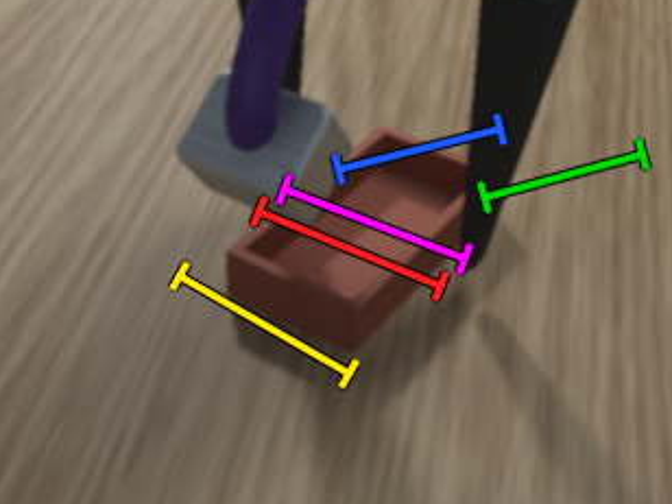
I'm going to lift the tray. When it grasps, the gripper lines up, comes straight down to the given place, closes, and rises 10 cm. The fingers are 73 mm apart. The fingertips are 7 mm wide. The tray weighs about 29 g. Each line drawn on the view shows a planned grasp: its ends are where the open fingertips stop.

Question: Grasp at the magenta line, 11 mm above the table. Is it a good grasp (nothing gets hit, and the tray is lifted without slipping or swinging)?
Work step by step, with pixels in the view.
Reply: Open fingertips: (284, 189) and (464, 258)
Way in: clear.
The fingers overlap it by 7 mm from their tips.
Width at the pads: 51 mm
Once gripped, the pads press on it head-on.
Weight: about 29 g
Center of mass: (368, 235), 1 mm horizontally from the middle of where it's gripped
The pads can hold that.
Answer: Yes.
